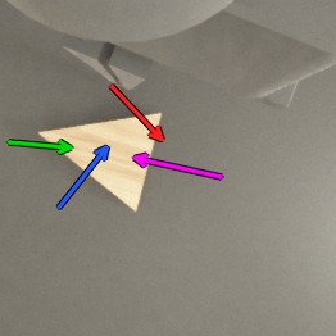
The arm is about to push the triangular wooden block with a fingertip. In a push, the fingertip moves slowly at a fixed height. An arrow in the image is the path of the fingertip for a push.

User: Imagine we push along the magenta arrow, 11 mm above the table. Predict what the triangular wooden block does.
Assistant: It slides along with almost no turn.

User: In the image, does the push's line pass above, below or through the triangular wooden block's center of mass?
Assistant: Through it

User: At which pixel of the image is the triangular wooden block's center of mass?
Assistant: (112, 152)

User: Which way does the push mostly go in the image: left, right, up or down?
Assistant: left

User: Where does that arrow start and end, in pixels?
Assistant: From (220, 176) to (135, 158)
